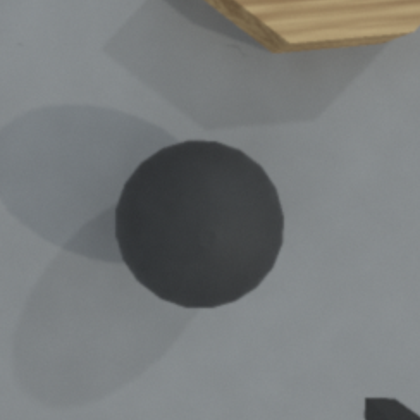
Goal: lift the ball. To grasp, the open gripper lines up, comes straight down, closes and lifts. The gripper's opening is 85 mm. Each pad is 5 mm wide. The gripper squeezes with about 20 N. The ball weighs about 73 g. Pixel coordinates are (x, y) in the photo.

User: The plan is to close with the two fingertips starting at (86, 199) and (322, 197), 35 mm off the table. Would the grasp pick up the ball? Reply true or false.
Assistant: true
